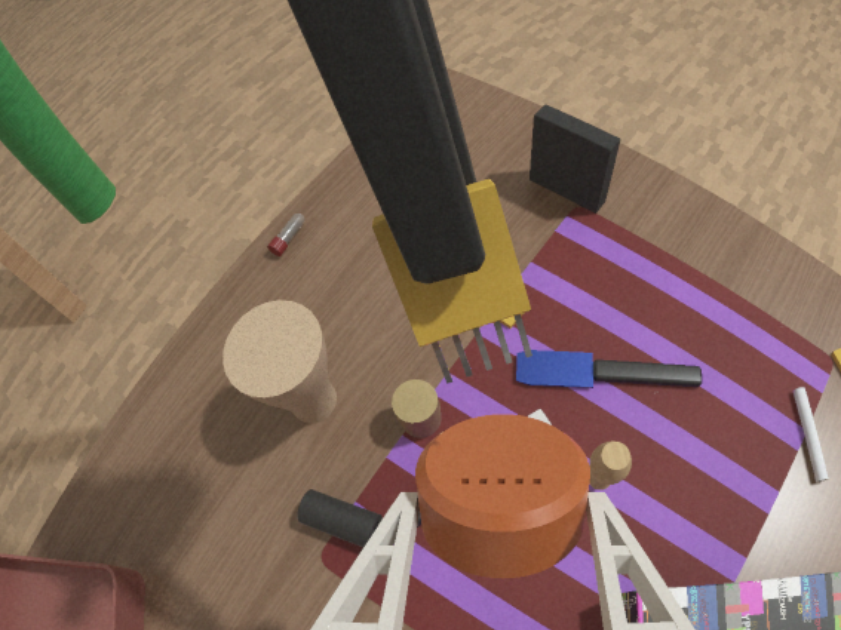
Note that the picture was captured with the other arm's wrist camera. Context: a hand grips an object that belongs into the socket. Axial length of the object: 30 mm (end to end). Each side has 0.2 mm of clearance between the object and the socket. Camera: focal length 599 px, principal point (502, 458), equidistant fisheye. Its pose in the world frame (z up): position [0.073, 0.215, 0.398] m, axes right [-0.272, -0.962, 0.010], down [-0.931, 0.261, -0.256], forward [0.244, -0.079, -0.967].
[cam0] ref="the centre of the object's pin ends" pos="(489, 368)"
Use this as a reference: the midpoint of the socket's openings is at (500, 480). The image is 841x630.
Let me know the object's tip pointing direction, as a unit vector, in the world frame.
[-0.61, -0.11, -0.78]
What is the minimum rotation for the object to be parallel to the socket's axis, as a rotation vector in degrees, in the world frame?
[12, -3, -9]
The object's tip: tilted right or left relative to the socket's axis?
Right
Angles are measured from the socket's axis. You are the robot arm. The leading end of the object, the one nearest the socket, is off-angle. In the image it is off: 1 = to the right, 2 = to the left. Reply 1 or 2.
1
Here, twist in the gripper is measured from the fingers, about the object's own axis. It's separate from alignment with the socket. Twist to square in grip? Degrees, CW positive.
+11°
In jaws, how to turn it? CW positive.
+11°
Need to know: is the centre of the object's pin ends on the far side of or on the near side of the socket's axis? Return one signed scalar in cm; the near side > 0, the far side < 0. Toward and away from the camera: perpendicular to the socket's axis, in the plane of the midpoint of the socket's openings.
+0.04
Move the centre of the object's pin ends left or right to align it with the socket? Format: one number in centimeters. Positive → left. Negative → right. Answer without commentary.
-0.19
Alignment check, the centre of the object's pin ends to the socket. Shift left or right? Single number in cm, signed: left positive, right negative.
-0.19
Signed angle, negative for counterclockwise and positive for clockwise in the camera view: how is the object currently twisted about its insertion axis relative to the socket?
-10°
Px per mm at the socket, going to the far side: 3.4
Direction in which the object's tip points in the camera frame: [0.27, 0.74, 0.62]
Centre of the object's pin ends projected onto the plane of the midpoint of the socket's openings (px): (491, 481)
